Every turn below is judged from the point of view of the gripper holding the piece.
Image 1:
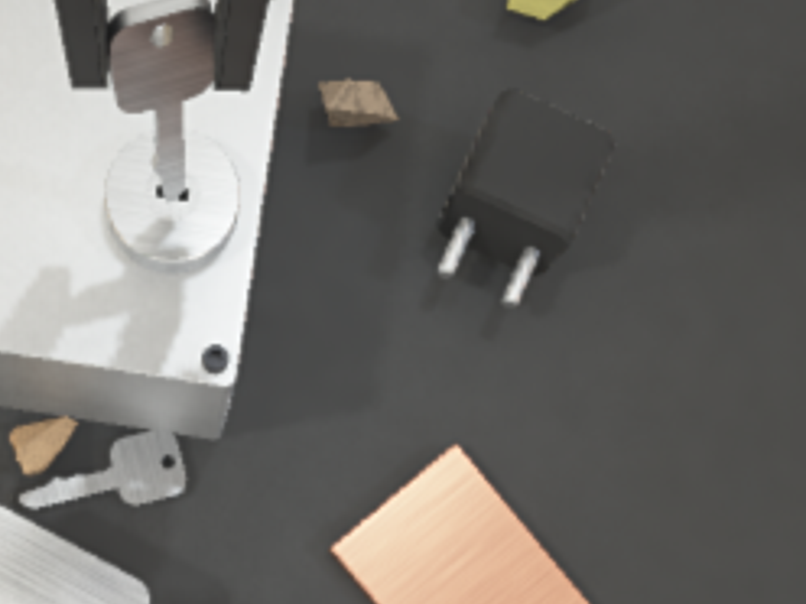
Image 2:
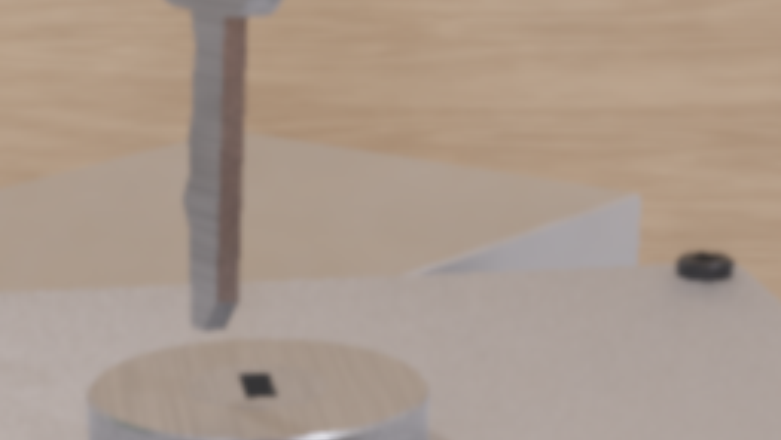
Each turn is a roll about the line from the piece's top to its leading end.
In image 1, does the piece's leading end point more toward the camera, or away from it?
Away
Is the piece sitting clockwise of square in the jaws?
No
